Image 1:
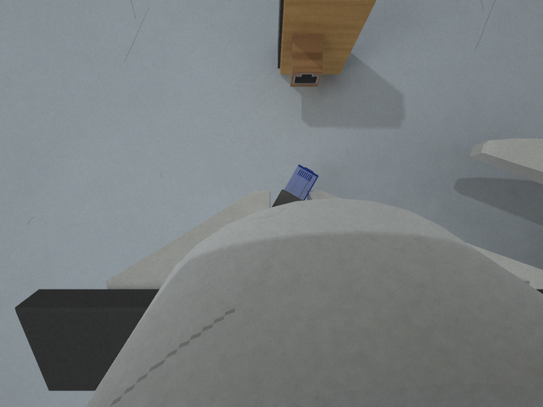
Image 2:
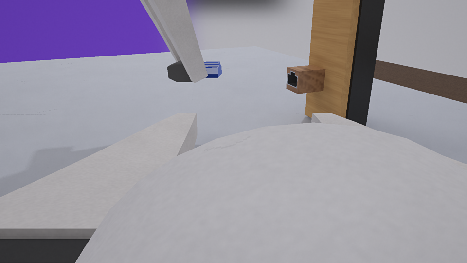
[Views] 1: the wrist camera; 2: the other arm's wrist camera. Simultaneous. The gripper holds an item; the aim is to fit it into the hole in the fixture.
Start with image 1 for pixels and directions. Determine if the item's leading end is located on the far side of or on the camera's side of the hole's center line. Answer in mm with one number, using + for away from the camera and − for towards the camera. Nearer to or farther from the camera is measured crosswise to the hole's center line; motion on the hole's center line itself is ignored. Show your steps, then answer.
Image 1: tip at (308, 170), hole at (305, 79)
Image 2: tip at (219, 70), hole at (292, 80)
Let g be the gap along the axis, d the offset away from image 1's camera, and s the offset to the right in image 1
s ≈ 1.0 mm
In image 1 it looks 42.2 mm out along the axis: 0.89 g + 0.46 d = 42.2
In image 2 it looks -10.8 mm across the axis (down is positive): 0.99 d + 0.12 s = -10.8
Solving: g = 53.1 mm, d = -11.0 mm
Answer: -11.0
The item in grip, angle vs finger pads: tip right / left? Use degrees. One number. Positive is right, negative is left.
30
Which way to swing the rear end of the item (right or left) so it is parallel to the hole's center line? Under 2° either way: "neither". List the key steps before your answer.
Tip at (308, 170)
10 mm back along its center line: (298, 187)
If it were straight, that would be at (308, 190)
The difference has a component of 9.8 px left
At about 1.96 px/mm, that's 9.8 / 1.96 = 5.0 mm
Its rear end leans asin(5.0 / 10) = 30° that way, so its tip points right
Answer: Right
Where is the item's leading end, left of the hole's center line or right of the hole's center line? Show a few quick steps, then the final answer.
Tip at (308, 170), hole at (305, 79)
Gap along the axis ≈ 53.5 mm
Pushed straight in, it lands at (307, 68)
Its miss has a component of 1.9 px right
Scale that way ≈ 1.86 px/mm
Offset = 1.9 / 1.86 = 1.0 mm
Answer: Right
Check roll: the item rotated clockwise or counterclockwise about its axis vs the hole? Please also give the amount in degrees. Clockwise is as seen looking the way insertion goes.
0°
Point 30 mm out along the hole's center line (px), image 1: (305, 132)
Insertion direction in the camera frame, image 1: [0.00, -1.00, 0.04]
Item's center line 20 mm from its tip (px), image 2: (190, 71)
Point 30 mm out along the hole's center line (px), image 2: (253, 84)
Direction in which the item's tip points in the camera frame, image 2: [0.99, 0.02, -0.17]
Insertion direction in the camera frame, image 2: [0.94, -0.14, 0.32]
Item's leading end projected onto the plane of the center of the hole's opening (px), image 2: (292, 64)
